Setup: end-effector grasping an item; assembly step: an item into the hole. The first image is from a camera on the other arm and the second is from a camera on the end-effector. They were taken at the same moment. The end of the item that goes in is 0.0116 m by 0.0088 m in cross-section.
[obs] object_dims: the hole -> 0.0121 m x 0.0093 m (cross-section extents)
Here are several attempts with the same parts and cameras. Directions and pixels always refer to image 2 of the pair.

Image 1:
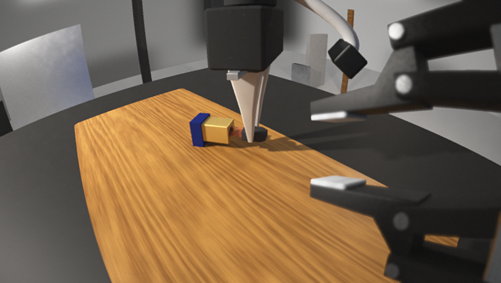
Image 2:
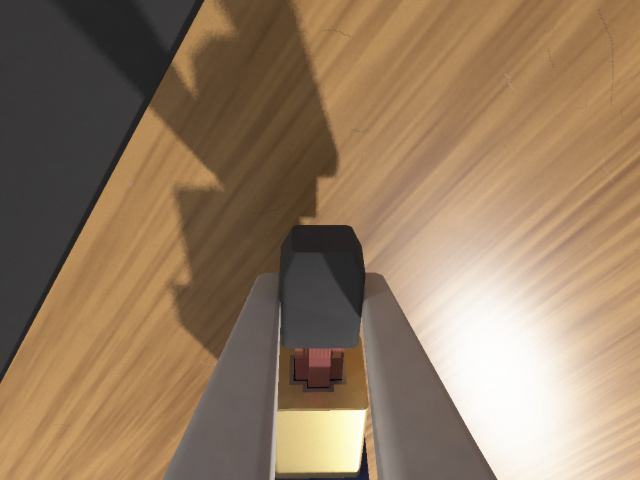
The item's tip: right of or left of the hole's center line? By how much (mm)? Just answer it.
0 mm
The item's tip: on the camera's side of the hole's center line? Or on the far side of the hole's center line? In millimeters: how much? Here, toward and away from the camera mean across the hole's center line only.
0 mm
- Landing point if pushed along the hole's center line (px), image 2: [318, 369]
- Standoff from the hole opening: 0 mm

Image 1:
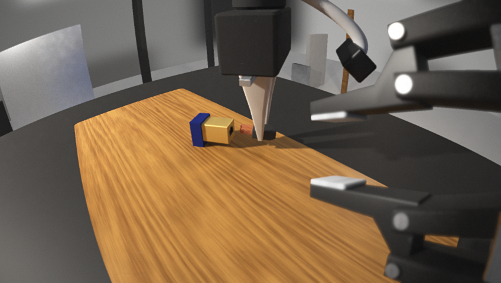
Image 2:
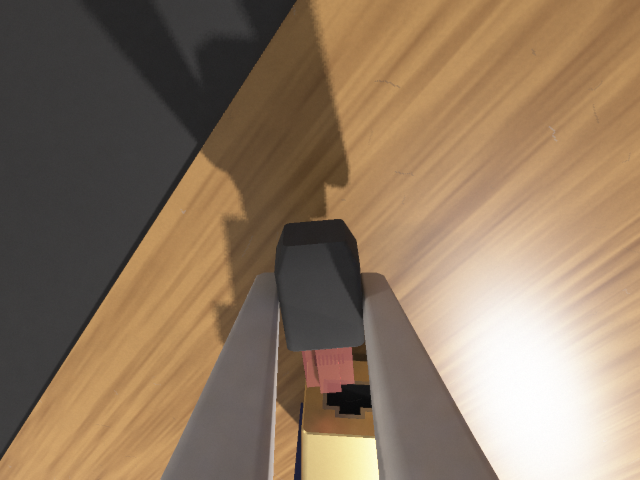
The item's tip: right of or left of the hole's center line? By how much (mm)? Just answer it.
5 mm left
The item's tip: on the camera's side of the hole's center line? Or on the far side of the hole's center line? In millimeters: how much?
2 mm to the camera's side
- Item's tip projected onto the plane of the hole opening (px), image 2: [328, 399]
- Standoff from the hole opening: 10 mm

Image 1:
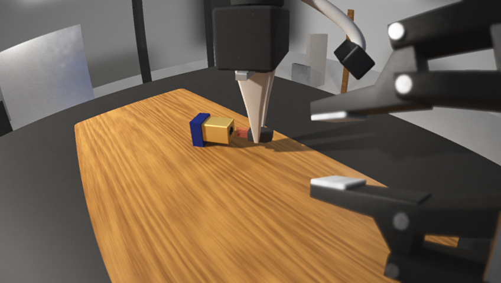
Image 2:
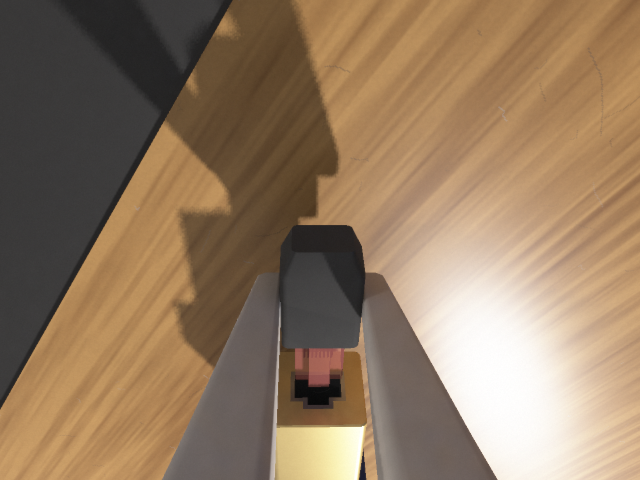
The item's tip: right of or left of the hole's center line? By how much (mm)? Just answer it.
0 mm
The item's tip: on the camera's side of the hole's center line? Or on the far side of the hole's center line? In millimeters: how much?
0 mm
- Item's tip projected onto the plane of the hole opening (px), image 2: [317, 386]
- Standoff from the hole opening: 7 mm

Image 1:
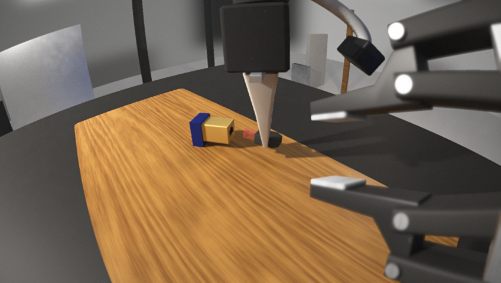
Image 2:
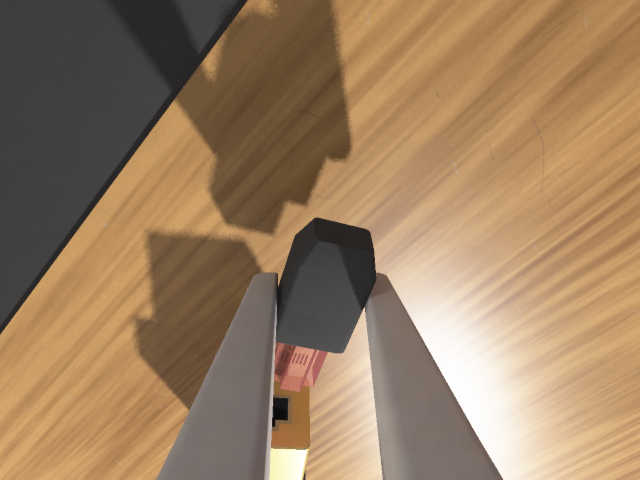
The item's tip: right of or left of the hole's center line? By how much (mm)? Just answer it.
5 mm right
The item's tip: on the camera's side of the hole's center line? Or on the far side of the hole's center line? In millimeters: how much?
3 mm to the camera's side
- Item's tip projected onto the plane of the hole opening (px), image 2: [283, 418]
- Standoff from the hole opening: 19 mm

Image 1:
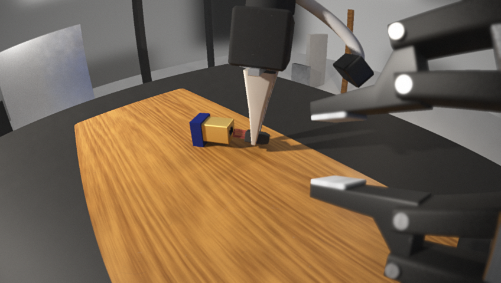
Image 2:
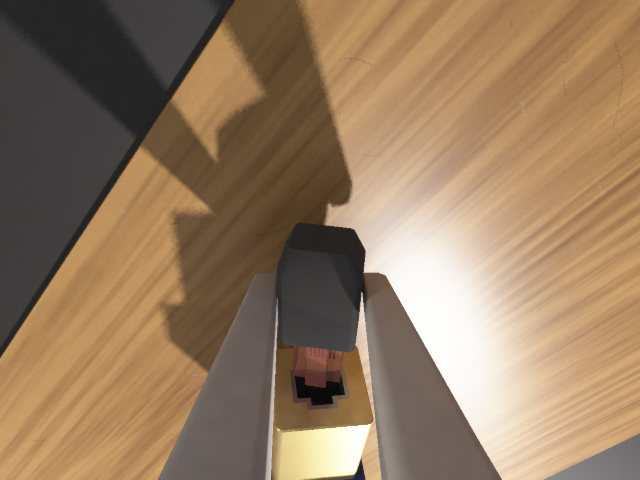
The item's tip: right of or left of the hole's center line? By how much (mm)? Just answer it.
1 mm left
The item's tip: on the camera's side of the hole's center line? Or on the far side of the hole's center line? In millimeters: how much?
2 mm to the far side
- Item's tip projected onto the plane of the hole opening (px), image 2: [317, 375]
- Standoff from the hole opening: 3 mm
